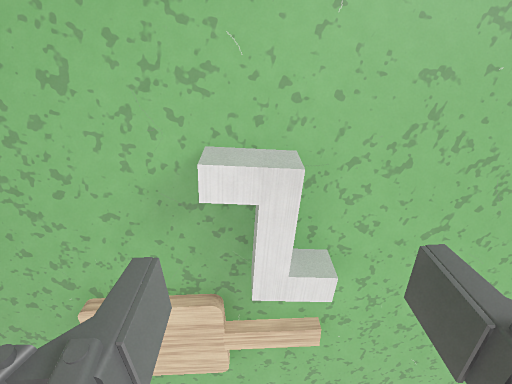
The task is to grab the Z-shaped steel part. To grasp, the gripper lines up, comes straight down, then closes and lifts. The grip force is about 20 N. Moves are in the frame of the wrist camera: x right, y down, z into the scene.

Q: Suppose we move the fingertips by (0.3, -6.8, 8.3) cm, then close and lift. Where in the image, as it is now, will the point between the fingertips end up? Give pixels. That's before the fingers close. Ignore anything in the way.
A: (277, 127)

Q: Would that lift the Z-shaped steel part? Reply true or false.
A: false
